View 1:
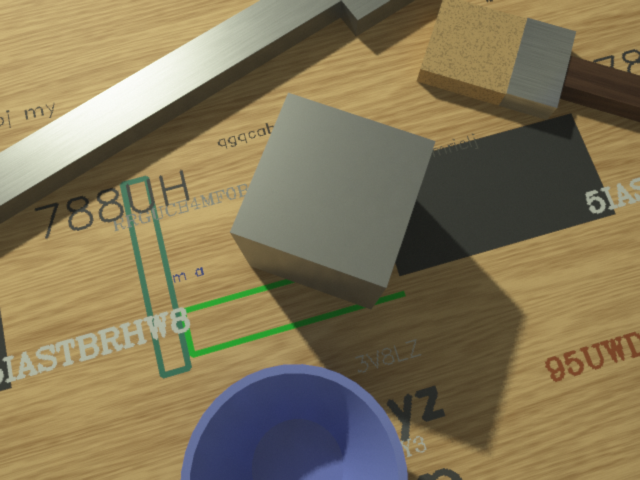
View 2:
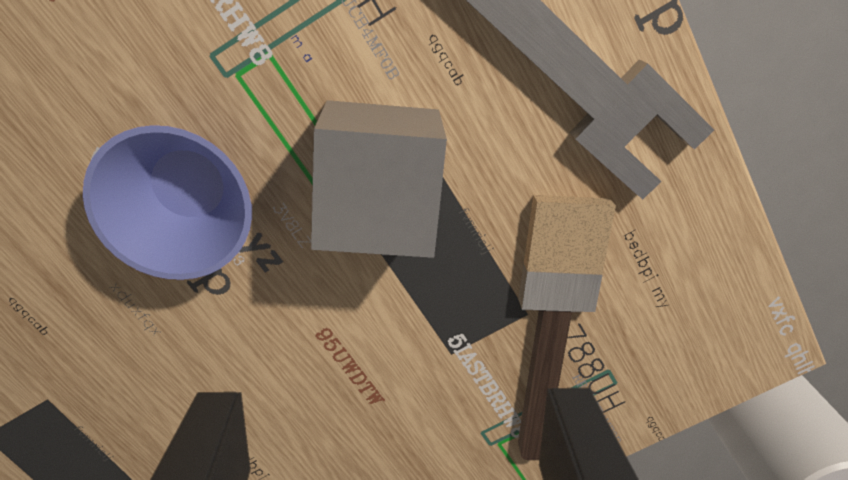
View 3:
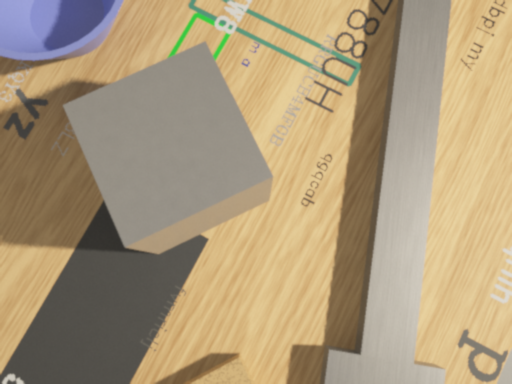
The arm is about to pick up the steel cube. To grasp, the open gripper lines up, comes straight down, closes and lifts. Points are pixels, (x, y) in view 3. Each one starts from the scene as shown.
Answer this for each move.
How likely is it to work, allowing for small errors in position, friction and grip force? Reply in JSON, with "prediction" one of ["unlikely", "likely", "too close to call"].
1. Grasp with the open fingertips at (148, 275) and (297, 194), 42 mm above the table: {"prediction": "unlikely"}
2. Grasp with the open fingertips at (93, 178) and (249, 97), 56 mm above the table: {"prediction": "too close to call"}
